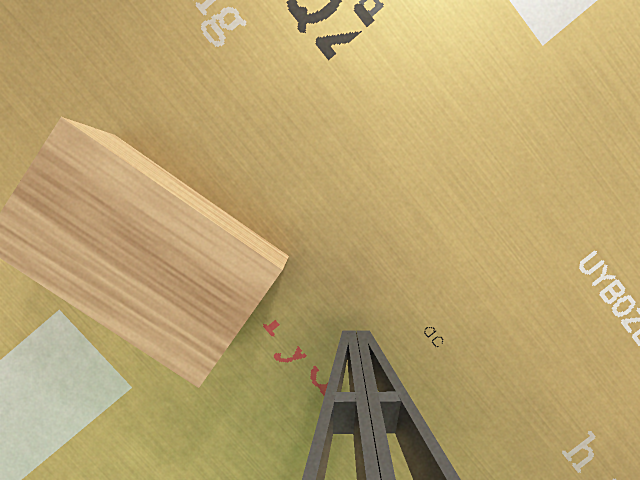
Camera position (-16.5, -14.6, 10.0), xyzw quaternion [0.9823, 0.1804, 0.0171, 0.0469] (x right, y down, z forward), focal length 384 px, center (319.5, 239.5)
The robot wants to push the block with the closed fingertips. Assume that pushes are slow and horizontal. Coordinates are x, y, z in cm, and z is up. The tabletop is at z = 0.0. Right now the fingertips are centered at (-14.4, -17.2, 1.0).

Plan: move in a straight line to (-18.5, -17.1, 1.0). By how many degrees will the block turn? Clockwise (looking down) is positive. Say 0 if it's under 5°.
0

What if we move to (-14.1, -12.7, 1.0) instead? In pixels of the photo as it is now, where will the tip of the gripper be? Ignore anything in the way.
(438, 163)
